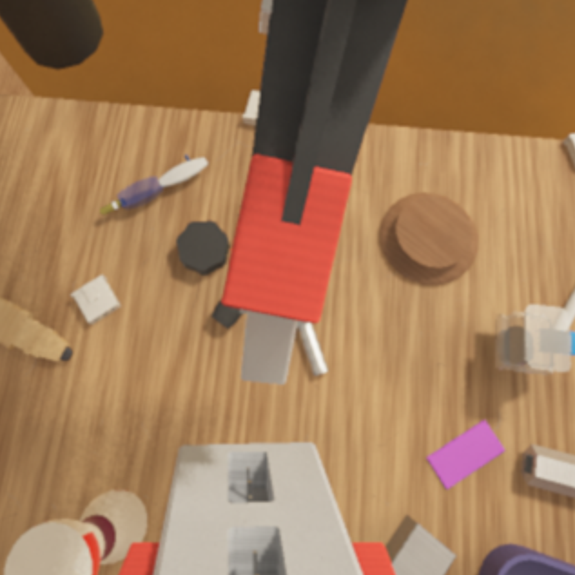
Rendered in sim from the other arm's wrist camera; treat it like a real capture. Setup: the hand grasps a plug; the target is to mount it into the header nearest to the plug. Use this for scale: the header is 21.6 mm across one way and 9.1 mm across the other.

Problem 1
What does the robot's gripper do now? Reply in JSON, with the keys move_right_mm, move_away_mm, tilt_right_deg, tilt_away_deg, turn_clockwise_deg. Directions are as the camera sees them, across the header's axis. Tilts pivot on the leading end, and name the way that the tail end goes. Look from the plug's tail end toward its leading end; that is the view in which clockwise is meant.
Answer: {"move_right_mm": -3.2, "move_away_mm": 3.7, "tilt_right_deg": -5, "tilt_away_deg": 33, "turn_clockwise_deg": -5}
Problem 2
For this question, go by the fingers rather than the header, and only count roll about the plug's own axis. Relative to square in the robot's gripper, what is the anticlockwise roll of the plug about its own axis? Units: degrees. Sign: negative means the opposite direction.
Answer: -1
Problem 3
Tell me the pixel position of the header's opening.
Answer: [249, 474]
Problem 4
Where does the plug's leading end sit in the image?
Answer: [265, 341]
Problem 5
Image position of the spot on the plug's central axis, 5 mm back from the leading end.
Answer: [267, 323]
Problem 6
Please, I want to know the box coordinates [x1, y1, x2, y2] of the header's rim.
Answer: [227, 451, 275, 503]
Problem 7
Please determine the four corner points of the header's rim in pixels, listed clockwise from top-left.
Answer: [227, 452], [266, 451], [275, 502], [227, 503]
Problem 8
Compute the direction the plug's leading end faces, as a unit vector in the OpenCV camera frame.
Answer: [-0.09, 0.81, 0.58]
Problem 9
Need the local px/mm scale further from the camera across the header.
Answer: 2.4
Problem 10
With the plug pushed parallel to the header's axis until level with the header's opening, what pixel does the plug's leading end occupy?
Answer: [264, 483]
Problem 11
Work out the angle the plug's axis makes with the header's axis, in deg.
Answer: 34°
